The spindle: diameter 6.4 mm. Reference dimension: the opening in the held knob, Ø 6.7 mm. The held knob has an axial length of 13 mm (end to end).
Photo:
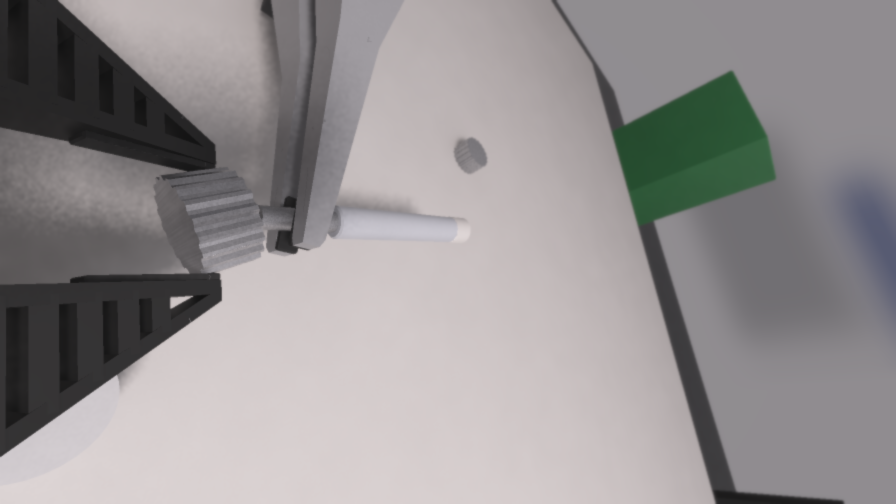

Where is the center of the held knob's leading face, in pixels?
x=239, y=214

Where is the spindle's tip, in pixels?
x=257, y=217

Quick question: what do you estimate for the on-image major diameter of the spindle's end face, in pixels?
25

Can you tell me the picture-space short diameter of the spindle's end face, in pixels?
10

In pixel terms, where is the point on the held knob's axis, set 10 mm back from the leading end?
x=194, y=225

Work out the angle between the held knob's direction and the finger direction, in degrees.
26

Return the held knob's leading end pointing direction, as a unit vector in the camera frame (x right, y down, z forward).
[0.61, -0.31, 0.73]

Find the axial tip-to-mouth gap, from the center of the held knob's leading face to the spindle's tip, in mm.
4.7

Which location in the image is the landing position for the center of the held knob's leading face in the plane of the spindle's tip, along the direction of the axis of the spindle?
x=259, y=216

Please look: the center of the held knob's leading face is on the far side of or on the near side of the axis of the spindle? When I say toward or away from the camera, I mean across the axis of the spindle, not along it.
near side

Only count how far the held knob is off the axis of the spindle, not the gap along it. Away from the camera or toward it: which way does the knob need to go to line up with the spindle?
away

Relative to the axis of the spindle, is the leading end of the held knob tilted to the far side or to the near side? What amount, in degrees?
4° to the far side

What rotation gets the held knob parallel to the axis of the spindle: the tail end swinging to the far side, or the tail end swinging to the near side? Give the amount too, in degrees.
4° to the far side

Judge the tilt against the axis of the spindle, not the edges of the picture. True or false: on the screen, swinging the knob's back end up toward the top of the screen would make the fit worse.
False

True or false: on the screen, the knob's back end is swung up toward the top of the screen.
False

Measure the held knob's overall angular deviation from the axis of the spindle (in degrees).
18
